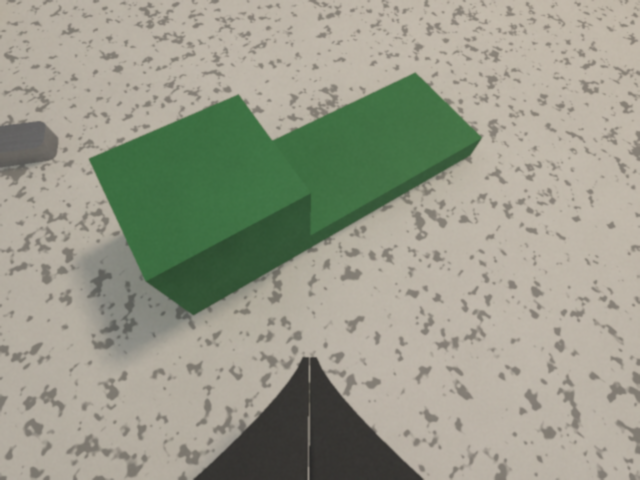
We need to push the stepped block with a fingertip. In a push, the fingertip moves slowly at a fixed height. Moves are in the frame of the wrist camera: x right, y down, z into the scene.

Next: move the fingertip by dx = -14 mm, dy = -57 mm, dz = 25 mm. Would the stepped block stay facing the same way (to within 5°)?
Yes
